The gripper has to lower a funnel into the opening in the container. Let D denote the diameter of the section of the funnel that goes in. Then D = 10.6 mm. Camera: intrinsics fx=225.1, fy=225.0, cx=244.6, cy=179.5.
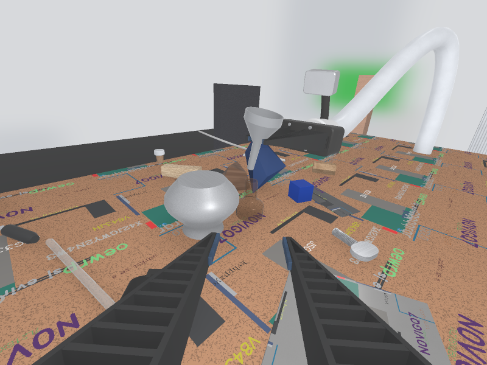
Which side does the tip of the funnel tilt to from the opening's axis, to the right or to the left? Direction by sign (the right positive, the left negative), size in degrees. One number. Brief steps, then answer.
Tip at (250, 168)
50 mm back along its center line: (260, 131)
If it were straight, that would be at (252, 129)
The difference has a component of 7.2 px to the right
At about 0.85 px/mm, that's 7.2 / 0.85 = 8.5 mm
Its top leans asin(8.5 / 50) = 10° that way, so its tip points to the left
=> -10

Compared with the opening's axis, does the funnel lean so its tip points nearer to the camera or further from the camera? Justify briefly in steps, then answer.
If it were straight, the funnel would be seen about 70° from end-on
It's seen about 64° from end-on
Its top leans 70 - 64 = 6° nearer to the camera, so its tip points further from the camera
=> Further

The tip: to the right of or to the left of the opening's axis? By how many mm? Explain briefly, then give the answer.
Tip at (250, 168), opening at (251, 180)
Gap along the axis ≈ 14.6 mm
Pushed straight in, it lands at (249, 179)
Its miss has a component of 2.2 px to the left
Scale that way ≈ 0.77 px/mm
Offset = 2.2 / 0.77 = 2.9 mm
=> Left, 2.9 mm

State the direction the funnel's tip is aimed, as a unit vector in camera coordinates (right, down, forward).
[-0.22, 0.85, 0.48]

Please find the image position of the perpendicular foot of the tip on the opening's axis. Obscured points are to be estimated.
(252, 169)
